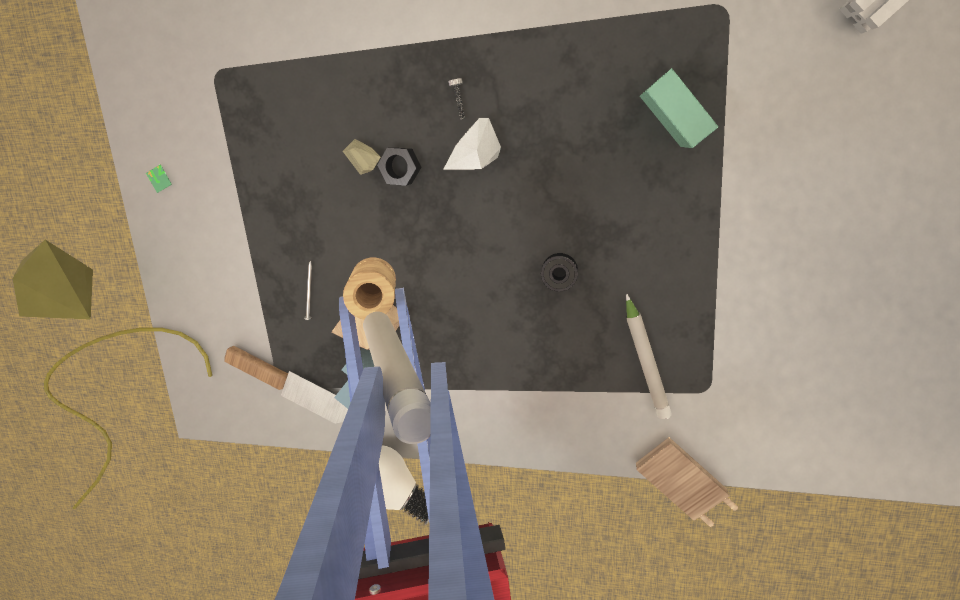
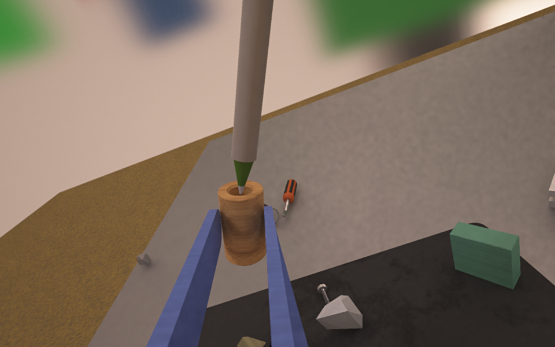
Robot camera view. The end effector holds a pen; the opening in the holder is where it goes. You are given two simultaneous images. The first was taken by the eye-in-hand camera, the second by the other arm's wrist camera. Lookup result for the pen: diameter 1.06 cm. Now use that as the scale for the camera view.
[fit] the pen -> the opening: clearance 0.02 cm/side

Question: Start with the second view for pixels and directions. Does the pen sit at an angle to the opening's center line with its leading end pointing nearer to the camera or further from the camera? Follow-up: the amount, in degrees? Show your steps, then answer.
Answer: If it were straight, the pen would be seen about 63° from end-on
It's seen about 62° from end-on
Its tail end leans 63 - 62 = 1° nearer to the camera, so its leading end points further from the camera
Answer: 1 deg further
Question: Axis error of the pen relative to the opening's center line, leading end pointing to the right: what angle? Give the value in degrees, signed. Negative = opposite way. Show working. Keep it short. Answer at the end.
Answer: Leading end at (240, 193)
50 mm back along its center line: (251, 76)
If it were straight, that would be at (230, 75)
The difference has a component of 20.2 px to the right
At about 2.66 px/mm, that's 20.2 / 2.66 = 7.6 mm
Its tail end leans asin(7.6 / 50) = 9° that way, so its leading end points to the left
Answer: -9
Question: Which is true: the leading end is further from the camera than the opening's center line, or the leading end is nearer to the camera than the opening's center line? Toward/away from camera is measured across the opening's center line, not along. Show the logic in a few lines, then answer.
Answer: The second view: leading end at (240, 193), opening at (240, 189)
The first view: leading end at (372, 313), opening at (368, 296)
Let g be the gap along the axis, d the offset away from the second view's camera, and s the offset to the right in the second view
s ≈ -0.1 mm
In the second view it looks -1.9 mm out along the axis: 0.9 g + 0.44 d = -1.9
In the first view it looks 6.6 mm out along the axis: 0.24 g - 0.85 d - 0.47 s = 6.6
Solving: g = 1.5 mm, d = -7.3 mm
Answer: Nearer
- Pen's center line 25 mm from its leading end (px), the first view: (379, 330)
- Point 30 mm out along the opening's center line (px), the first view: (363, 315)
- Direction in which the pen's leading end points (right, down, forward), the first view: [-0.29, -0.23, 0.93]
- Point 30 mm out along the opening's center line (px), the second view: (235, 126)
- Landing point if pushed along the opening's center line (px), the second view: (240, 196)
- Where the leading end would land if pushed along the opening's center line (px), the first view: (372, 312)
